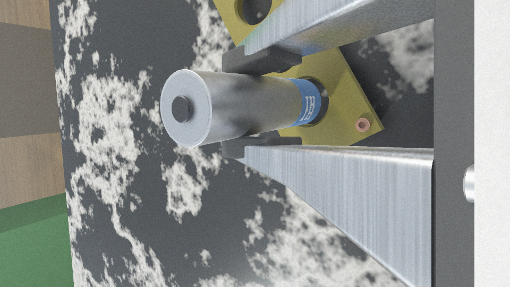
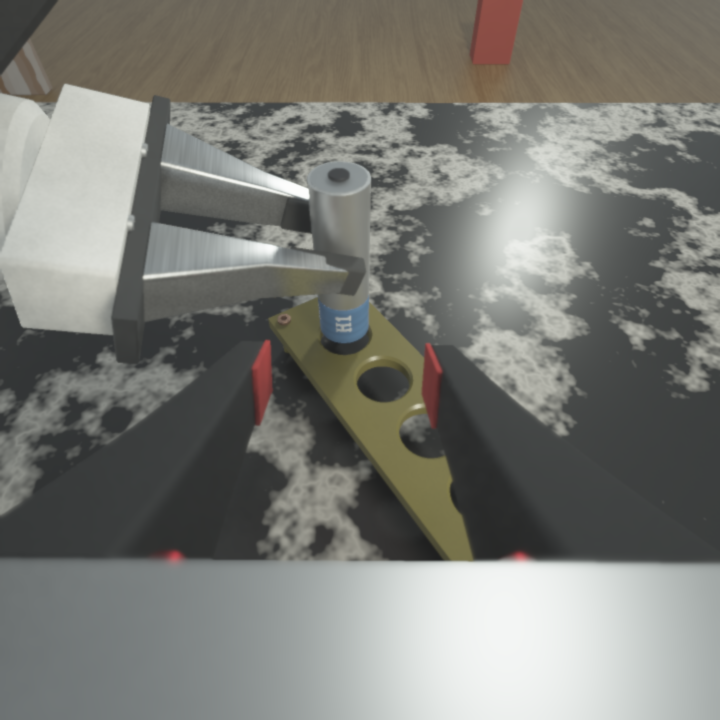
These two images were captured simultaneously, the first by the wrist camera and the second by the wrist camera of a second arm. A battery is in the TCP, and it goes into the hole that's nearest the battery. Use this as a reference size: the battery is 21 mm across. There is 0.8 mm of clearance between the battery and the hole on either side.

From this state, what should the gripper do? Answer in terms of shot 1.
It's lined up and straight, so push it straight in.
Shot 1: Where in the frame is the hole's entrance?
[305, 101]
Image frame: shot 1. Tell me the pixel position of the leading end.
[300, 102]
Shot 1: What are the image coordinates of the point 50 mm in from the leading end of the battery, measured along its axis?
[231, 106]
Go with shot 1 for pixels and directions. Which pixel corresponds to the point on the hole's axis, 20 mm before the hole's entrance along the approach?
[285, 103]
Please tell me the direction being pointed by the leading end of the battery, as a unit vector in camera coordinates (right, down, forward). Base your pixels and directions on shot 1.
[0.58, -0.13, 0.81]
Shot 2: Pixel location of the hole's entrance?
[344, 334]
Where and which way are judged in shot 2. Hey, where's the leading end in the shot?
[344, 325]
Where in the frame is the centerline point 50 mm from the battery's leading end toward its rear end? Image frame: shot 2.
[340, 228]
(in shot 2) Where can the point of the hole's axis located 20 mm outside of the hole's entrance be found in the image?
[343, 301]
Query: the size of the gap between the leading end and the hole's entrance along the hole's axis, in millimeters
5.6 mm
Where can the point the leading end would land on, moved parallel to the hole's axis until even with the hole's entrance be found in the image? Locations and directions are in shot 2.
[344, 334]
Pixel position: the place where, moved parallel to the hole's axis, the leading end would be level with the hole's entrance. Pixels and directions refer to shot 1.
[305, 101]
